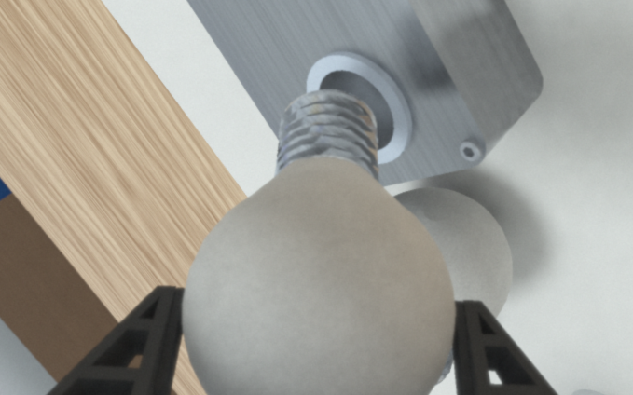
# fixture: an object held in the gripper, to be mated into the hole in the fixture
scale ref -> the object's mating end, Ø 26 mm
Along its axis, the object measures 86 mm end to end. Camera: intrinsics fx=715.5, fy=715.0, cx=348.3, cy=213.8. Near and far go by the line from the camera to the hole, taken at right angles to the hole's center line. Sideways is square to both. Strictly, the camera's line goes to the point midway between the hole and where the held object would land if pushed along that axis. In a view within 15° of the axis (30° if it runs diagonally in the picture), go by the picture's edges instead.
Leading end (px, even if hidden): [329, 126]
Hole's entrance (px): [355, 111]
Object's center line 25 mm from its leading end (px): [325, 194]
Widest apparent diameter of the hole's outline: 93 px
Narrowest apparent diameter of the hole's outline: 60 px
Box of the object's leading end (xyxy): [284, 90, 374, 158]
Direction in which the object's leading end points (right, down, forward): [0.02, -0.74, 0.68]
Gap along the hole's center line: 18.4 mm
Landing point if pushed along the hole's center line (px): [369, 91]
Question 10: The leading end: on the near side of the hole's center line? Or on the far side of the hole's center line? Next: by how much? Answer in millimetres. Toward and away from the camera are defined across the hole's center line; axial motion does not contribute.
Near side, 10.1 mm
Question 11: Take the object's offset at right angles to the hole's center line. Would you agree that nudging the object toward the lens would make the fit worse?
Yes
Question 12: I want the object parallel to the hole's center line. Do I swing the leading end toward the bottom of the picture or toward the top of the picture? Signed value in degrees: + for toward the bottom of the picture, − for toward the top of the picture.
28.1
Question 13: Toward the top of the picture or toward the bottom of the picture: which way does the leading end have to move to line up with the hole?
Down
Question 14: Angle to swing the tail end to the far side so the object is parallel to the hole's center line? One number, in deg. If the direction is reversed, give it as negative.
21.7
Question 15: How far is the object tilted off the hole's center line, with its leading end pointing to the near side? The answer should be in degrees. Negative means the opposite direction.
-21.7
